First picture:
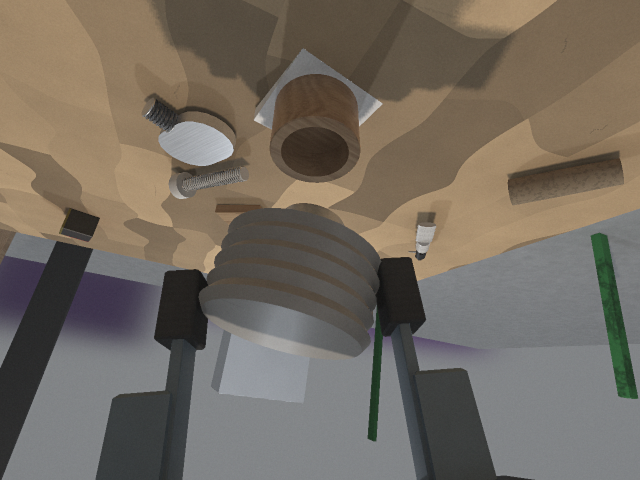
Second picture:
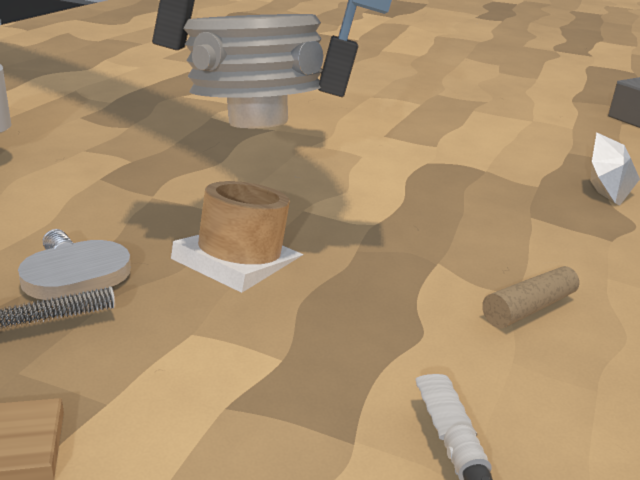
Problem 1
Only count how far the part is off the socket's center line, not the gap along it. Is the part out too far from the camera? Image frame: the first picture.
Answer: Yes

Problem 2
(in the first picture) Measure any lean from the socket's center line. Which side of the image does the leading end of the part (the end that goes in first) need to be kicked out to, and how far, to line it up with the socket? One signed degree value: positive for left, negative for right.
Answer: 12°
